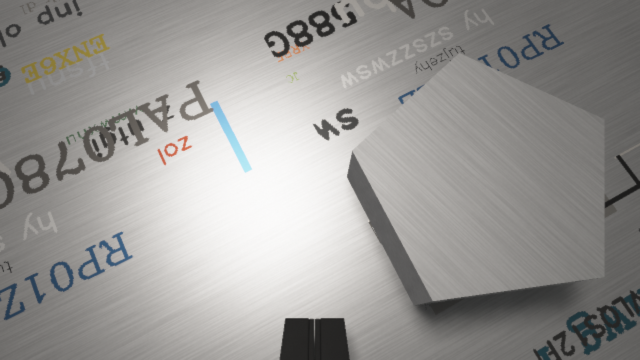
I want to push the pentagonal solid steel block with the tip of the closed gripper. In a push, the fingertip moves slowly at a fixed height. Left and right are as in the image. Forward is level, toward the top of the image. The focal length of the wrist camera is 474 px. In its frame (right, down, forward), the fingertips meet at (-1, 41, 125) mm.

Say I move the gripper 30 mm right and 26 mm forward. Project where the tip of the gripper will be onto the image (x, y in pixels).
(420, 237)

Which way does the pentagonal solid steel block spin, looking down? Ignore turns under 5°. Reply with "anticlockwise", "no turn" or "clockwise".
no turn
